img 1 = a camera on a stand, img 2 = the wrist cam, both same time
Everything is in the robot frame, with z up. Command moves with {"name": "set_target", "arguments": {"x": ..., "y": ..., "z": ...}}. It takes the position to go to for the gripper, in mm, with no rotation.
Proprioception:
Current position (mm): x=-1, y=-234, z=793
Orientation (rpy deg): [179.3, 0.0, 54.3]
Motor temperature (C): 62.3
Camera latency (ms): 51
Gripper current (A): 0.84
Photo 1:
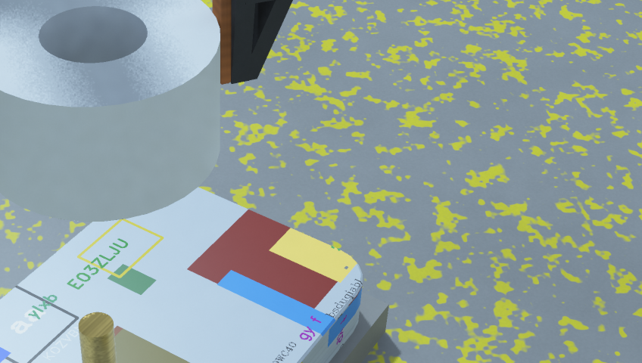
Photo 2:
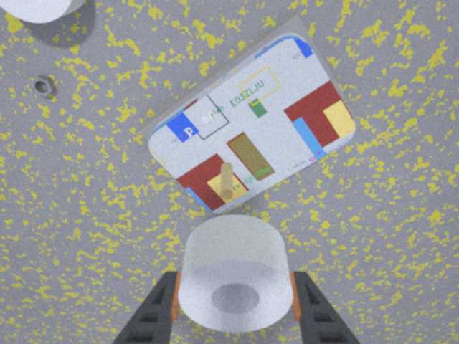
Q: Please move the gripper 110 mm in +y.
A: {"name": "set_target", "arguments": {"x": -1, "y": -124, "z": 793}}
